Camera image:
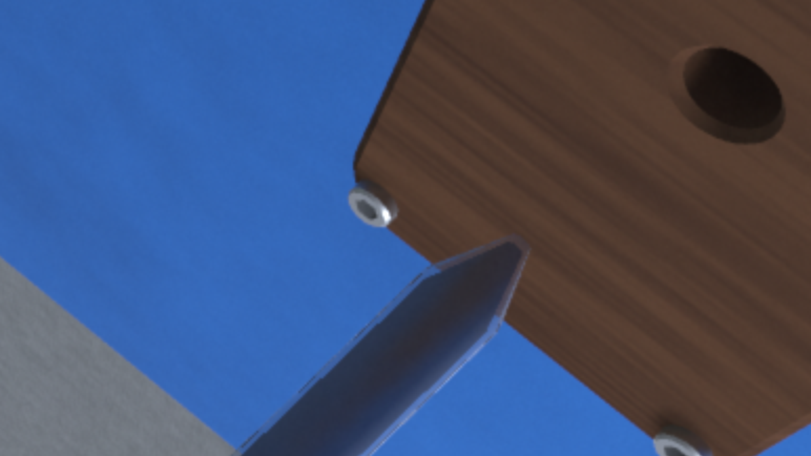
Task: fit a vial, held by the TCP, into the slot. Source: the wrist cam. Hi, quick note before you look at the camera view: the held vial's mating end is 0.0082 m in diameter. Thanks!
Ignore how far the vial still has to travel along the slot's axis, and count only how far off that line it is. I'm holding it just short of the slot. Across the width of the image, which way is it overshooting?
To the left.
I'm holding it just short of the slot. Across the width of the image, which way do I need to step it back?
To the right.
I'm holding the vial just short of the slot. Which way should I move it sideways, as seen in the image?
Right.
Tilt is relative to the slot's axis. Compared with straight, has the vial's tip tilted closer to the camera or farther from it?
Closer to the camera.
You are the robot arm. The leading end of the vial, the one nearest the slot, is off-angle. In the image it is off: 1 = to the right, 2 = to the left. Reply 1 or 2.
1
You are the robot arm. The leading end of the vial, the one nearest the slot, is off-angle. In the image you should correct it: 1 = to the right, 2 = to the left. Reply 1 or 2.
2
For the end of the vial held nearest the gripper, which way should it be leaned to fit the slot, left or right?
right
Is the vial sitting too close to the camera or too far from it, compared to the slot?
Too far
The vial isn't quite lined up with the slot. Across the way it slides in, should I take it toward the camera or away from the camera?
toward
